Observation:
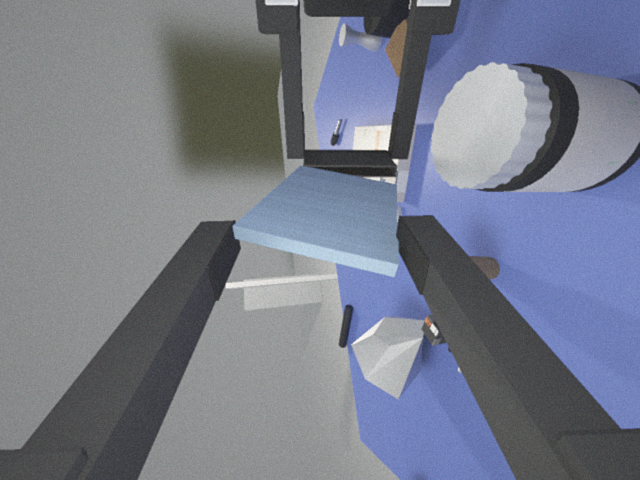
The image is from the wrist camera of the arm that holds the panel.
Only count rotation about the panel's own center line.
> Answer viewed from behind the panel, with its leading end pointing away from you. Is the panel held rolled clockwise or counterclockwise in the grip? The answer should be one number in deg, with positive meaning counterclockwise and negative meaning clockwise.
-8
